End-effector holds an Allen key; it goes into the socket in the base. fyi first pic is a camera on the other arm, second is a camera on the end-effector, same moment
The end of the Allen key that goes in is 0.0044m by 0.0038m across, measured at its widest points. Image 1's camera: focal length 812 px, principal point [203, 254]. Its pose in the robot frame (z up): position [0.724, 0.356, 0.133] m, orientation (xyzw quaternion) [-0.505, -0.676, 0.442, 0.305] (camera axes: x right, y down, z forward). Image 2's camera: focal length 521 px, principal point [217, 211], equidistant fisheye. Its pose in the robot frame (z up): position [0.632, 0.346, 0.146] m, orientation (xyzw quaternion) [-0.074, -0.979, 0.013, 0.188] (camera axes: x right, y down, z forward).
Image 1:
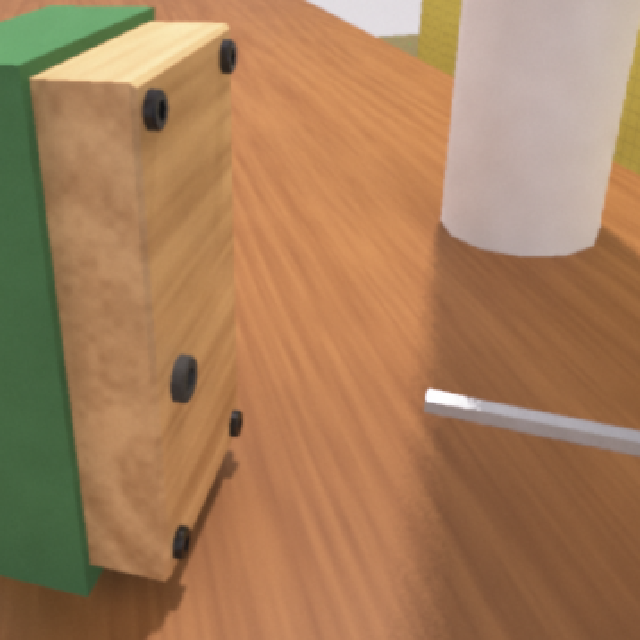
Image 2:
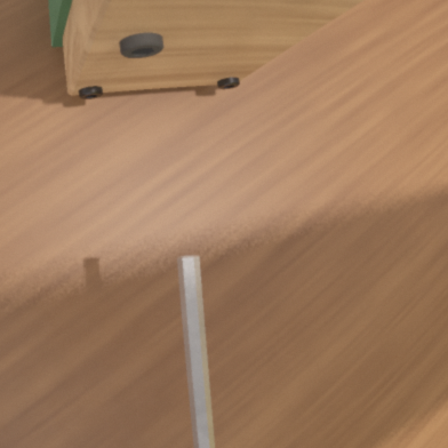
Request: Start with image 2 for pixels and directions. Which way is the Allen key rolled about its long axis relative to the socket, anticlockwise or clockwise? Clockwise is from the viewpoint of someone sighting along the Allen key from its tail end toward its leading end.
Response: anticlockwise

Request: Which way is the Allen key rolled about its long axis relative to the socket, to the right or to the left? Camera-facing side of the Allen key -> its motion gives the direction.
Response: left

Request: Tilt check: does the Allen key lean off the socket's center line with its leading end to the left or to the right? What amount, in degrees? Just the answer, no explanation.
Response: 4° right

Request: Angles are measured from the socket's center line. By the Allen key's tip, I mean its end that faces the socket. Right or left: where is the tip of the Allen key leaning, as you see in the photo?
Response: right

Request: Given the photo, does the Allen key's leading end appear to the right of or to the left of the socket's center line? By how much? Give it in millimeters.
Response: 3 mm right

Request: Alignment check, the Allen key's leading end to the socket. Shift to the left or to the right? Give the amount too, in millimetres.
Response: 3 mm left
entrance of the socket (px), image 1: [190, 379]
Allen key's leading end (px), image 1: [425, 401]
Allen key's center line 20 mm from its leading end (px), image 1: [548, 425]
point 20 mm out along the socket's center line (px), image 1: [296, 395]
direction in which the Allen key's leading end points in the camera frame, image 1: [-0.93, -0.14, 0.35]
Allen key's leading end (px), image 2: [188, 255]
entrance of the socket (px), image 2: [142, 51]
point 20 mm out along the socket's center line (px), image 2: [155, 146]
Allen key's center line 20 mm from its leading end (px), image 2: [196, 353]
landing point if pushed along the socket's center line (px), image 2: [157, 49]
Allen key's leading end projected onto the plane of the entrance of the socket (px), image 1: [195, 367]
